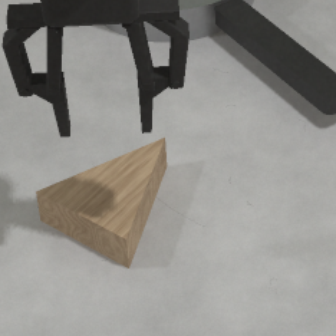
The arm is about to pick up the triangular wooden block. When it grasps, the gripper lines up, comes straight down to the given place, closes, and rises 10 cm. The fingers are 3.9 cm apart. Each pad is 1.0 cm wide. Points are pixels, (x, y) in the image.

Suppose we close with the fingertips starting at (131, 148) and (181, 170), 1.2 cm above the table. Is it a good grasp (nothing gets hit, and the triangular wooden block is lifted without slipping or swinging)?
Yes.
